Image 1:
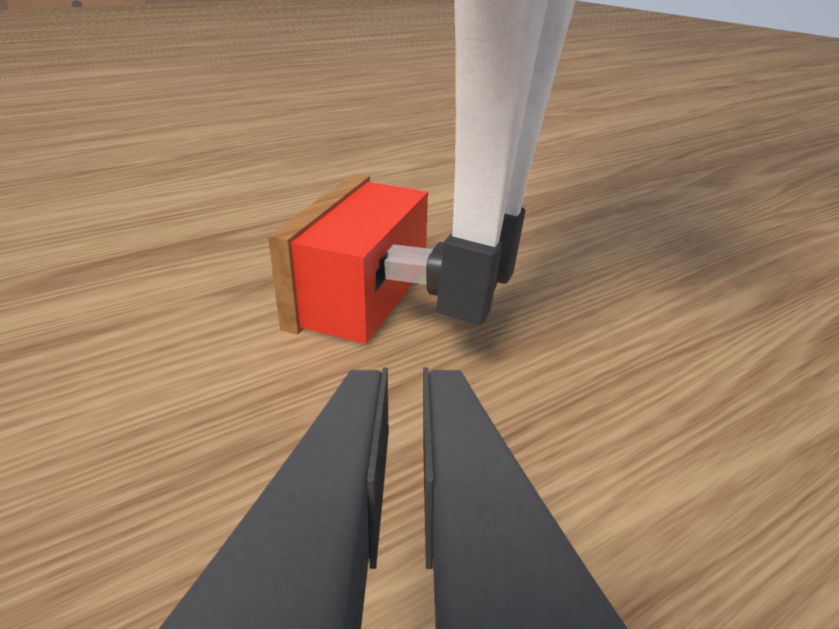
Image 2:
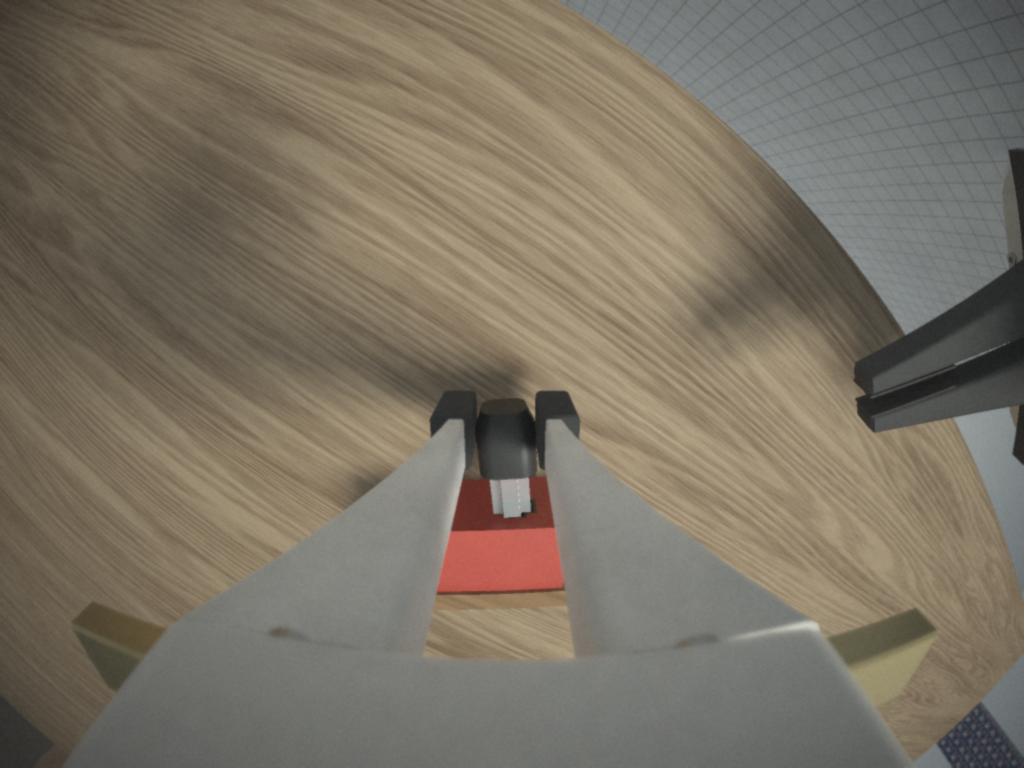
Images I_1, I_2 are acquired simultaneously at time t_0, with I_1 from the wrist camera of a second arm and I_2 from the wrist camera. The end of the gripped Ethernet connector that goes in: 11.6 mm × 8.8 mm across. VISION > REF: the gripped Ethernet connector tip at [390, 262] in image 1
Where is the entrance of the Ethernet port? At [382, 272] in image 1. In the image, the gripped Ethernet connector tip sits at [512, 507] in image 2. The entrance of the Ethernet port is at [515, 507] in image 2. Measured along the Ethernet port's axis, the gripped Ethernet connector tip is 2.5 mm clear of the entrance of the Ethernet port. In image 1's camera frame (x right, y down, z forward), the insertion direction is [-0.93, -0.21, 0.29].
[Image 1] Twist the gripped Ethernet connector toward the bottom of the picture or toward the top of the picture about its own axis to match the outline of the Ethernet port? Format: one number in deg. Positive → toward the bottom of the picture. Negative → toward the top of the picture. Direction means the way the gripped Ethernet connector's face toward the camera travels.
1

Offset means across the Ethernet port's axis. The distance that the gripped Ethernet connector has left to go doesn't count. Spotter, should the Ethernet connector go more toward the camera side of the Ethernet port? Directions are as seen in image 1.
No

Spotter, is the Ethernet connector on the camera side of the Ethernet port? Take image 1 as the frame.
Yes

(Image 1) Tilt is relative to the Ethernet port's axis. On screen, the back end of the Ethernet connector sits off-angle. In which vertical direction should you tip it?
Down

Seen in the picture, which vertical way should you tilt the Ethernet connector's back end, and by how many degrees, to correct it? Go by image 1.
Down, 4°

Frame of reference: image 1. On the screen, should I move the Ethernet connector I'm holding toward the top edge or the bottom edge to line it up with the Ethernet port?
bottom

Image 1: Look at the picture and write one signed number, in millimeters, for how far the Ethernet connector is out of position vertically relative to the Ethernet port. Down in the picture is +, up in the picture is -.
-4 mm
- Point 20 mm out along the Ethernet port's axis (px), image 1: [438, 284]
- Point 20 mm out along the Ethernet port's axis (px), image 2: [513, 452]
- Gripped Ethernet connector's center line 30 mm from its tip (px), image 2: [504, 423]
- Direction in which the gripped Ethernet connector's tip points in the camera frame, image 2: [0.07, 0.93, 0.36]
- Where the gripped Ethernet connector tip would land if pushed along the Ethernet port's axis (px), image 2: [512, 513]
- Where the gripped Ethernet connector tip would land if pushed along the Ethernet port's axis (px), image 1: [384, 261]
